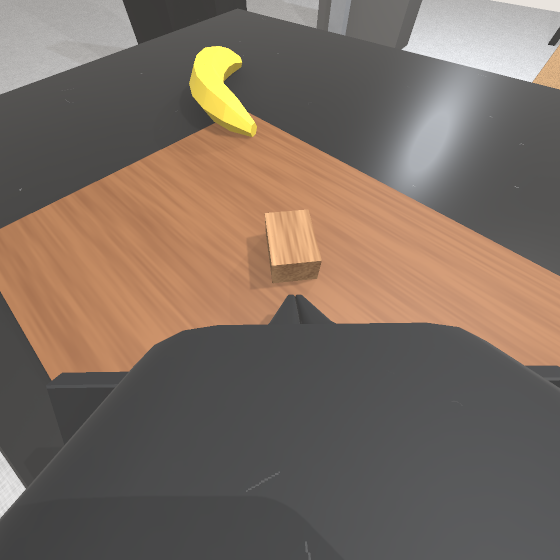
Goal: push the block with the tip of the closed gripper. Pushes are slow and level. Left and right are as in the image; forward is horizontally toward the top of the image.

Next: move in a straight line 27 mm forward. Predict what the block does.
It slides along with almost no turn.

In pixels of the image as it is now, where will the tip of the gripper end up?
(293, 267)

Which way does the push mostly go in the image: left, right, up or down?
up

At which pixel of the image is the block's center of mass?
(290, 245)

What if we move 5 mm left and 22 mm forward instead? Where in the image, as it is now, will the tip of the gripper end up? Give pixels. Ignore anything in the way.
(285, 275)

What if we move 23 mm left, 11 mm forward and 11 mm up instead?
(250, 280)

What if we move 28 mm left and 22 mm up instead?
(237, 289)

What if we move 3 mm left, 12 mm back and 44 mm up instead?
(294, 288)

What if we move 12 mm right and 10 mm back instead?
(319, 326)

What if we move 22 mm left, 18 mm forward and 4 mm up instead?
(255, 276)
